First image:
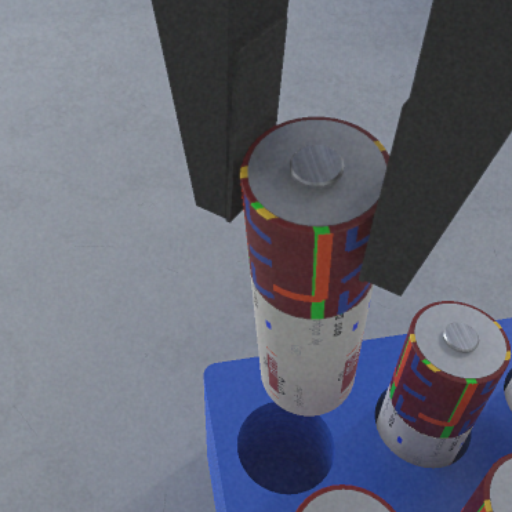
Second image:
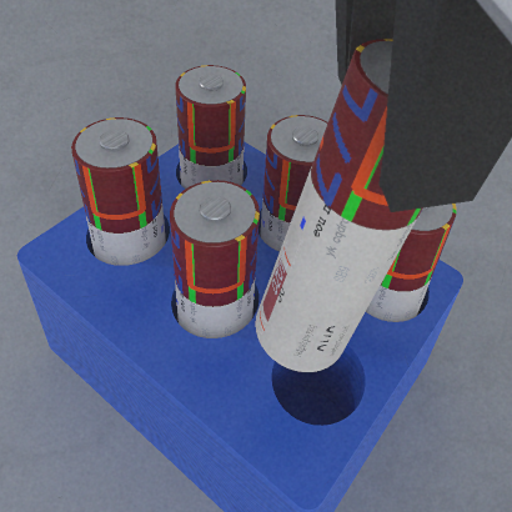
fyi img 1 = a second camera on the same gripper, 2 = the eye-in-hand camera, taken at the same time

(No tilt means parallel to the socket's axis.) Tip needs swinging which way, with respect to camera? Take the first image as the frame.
Toward the camera.
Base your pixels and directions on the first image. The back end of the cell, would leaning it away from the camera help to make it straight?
Yes
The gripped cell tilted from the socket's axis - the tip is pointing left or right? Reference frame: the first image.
right
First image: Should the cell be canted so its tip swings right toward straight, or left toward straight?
Left
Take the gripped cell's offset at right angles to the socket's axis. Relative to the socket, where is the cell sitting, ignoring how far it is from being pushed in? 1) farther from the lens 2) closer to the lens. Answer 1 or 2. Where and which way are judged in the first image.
1
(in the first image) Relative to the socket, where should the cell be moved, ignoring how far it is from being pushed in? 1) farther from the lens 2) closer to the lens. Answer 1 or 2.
2
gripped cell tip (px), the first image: [307, 370]
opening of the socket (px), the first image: [285, 445]
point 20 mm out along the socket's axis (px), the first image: [291, 404]
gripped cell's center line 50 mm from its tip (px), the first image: [312, 249]
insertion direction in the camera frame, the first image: [-0.01, 0.70, 0.71]
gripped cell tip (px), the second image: [301, 328]
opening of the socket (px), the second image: [318, 376]
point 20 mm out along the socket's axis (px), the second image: [328, 335]
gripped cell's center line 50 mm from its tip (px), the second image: [375, 168]
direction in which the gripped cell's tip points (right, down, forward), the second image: [-0.28, 0.76, 0.58]
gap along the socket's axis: 24.7 mm
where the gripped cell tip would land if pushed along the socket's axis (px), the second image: [292, 381]
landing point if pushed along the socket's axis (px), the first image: [298, 422]
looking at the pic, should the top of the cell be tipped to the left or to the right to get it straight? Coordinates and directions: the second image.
left
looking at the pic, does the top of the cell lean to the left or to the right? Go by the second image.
right
